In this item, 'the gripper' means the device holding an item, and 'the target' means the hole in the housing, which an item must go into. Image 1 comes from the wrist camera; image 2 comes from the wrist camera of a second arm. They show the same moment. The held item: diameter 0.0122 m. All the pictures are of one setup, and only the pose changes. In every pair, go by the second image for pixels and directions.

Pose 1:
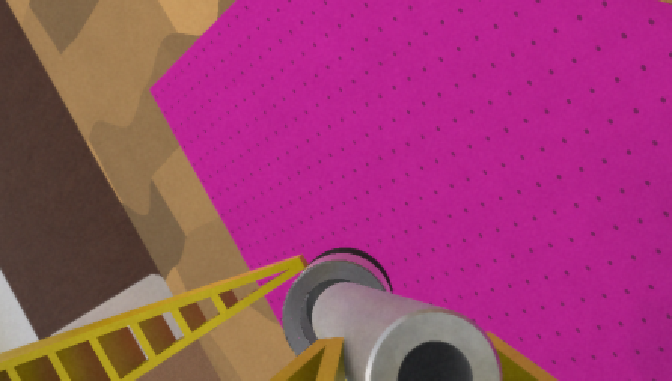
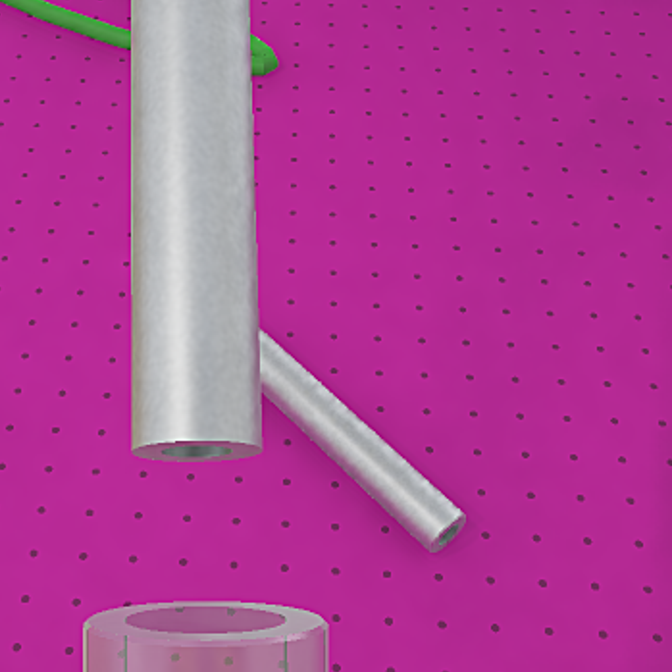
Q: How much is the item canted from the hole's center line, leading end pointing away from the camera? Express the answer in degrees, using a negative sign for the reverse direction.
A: -10
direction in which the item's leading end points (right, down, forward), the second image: [0.01, 0.97, -0.25]

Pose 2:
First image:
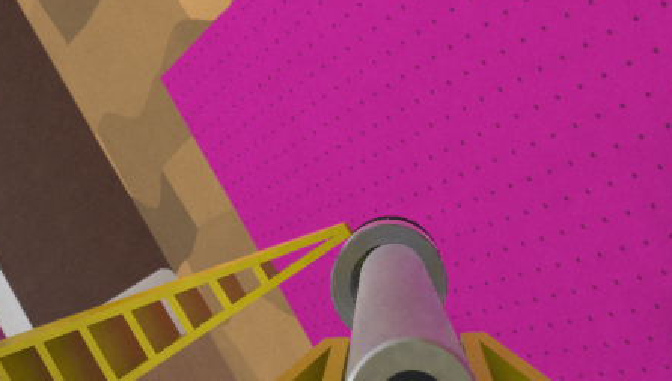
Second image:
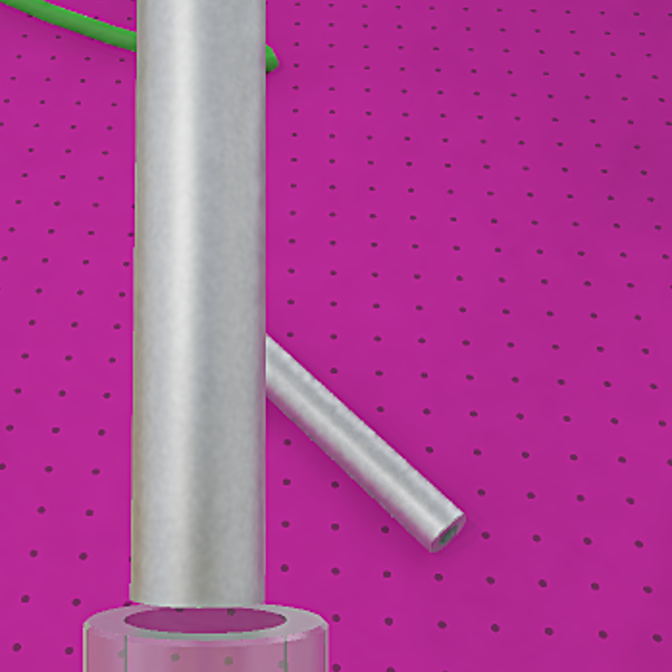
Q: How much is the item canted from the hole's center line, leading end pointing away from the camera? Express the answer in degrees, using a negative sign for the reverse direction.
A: -1
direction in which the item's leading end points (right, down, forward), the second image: [-0.01, 1.00, -0.09]

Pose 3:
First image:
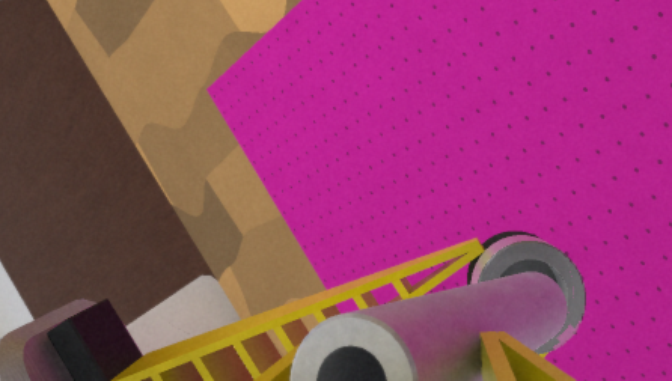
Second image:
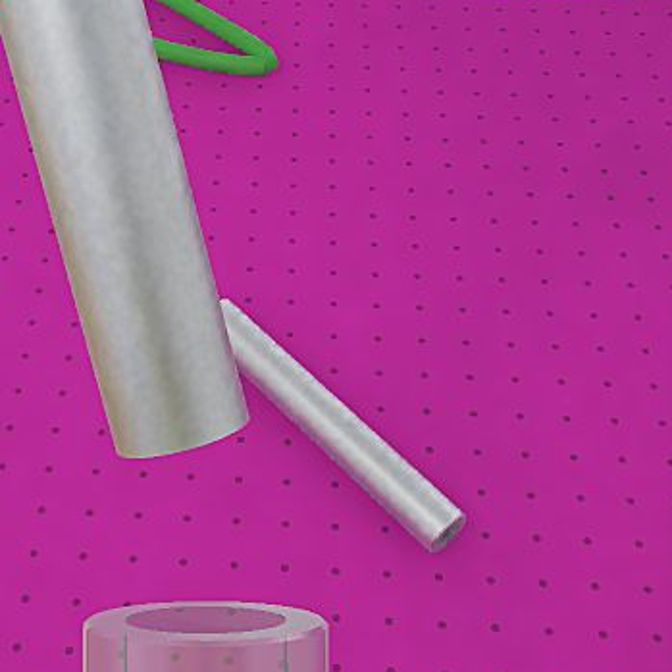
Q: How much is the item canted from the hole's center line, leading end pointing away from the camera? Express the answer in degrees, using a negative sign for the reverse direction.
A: 13
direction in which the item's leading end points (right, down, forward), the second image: [0.25, 0.96, 0.16]

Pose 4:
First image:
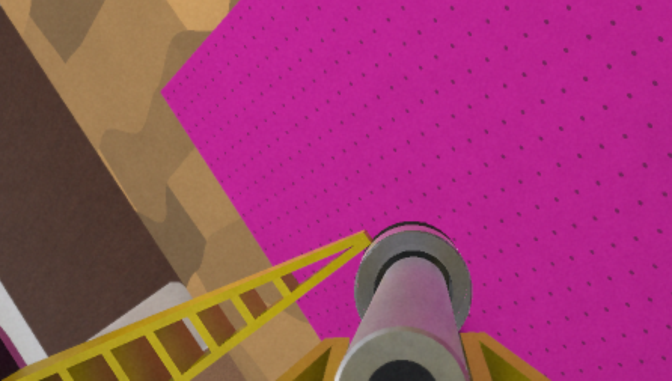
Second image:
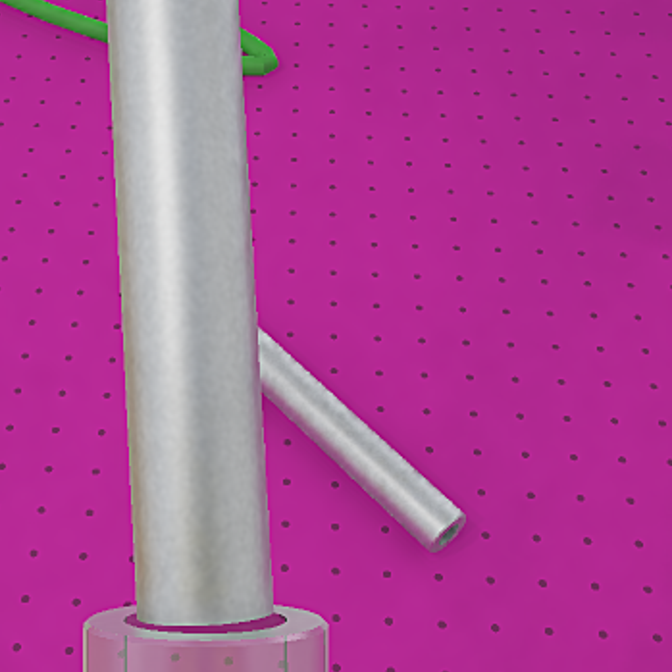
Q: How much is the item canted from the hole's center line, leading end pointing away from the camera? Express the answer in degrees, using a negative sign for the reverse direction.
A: 0
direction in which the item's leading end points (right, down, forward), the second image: [0.05, 1.00, -0.07]

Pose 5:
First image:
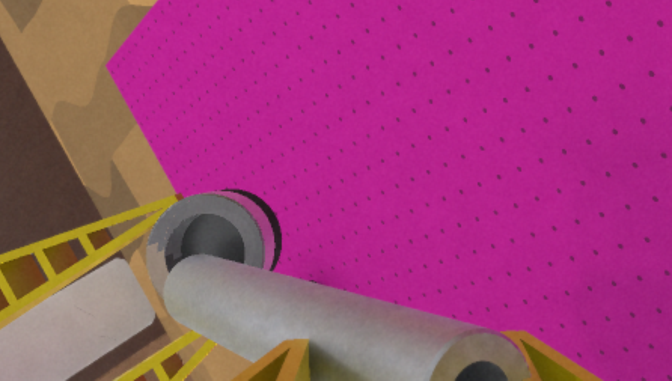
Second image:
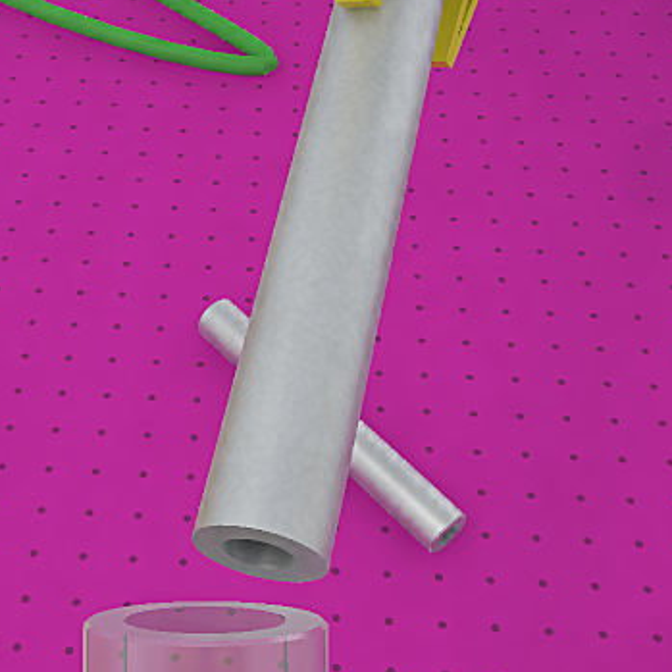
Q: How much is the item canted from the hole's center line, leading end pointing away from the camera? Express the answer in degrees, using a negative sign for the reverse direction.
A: -26
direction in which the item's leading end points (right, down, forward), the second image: [-0.25, 0.85, -0.47]
